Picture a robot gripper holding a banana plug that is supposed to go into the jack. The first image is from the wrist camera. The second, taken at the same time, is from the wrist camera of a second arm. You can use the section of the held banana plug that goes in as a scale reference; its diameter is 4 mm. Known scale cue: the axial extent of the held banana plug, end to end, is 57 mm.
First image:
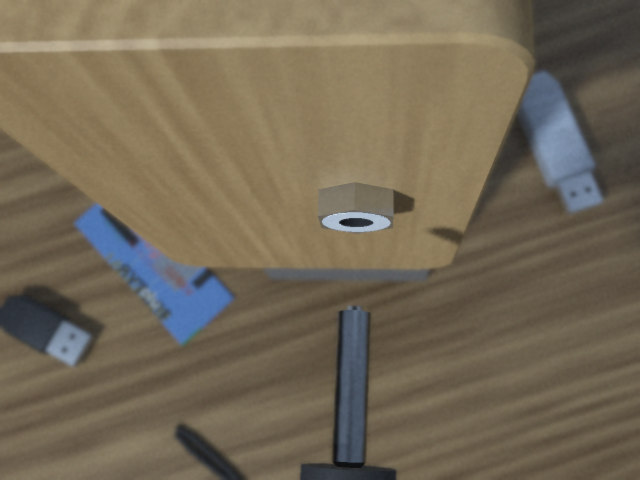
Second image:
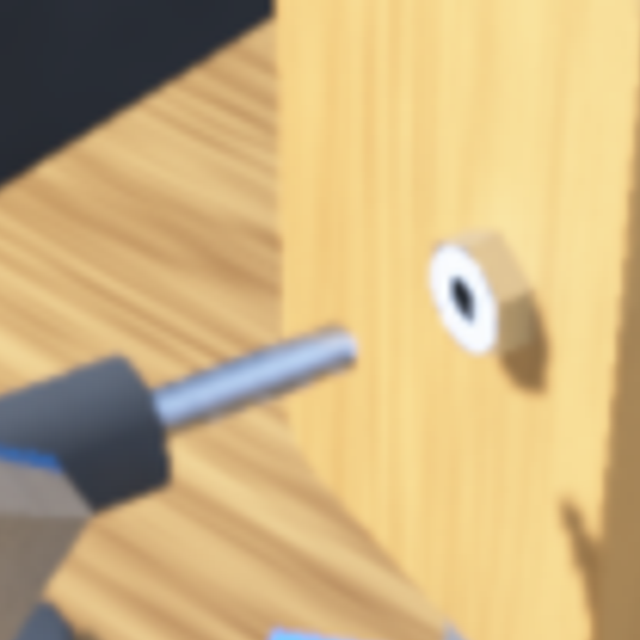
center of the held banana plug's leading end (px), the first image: (354, 307)
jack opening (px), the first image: (356, 222)
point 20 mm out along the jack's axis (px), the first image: (353, 389)
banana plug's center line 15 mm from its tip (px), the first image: (349, 439)
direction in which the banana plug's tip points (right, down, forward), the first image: [0.05, -0.97, 0.25]
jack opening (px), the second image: (463, 299)
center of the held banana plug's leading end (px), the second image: (349, 344)
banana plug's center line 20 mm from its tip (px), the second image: (114, 430)
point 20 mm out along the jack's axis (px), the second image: (241, 385)
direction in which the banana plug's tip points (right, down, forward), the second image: [0.87, -0.32, 0.38]
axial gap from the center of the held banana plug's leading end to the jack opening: 10.5 mm
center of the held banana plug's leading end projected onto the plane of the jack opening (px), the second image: (463, 299)
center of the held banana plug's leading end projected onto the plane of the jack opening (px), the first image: (356, 222)
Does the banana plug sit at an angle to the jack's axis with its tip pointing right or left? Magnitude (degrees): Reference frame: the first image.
right, 1 deg
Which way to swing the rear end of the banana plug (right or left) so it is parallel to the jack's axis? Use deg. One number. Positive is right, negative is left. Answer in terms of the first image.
1
